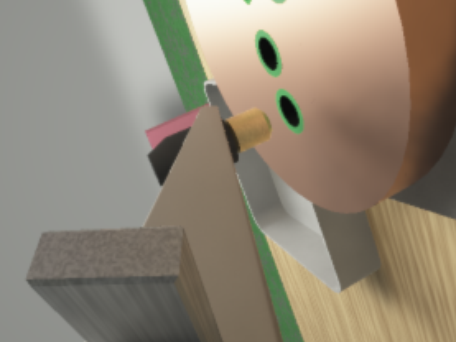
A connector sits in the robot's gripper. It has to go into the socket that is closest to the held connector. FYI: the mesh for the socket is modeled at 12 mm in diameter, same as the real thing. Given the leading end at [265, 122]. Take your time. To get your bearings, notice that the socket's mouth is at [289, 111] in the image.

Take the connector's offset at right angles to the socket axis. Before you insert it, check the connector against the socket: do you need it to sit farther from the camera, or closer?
Farther
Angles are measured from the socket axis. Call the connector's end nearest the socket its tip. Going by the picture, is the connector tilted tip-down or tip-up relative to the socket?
tip-down
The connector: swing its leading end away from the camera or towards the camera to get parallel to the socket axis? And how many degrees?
1.9° away
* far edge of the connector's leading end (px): [262, 123]
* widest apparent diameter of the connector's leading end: 25 px
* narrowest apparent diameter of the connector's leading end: 8 px
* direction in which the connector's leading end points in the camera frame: [0.90, -0.38, 0.20]
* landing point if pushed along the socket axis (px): [294, 108]
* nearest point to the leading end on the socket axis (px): [261, 124]
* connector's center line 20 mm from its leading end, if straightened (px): [211, 147]
